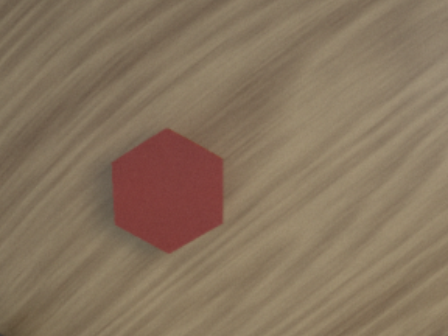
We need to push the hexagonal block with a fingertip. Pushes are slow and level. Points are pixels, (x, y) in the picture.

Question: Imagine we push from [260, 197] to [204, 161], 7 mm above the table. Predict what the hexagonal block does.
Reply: It slides, and turns counterclockwise by about 15° (seen from above).
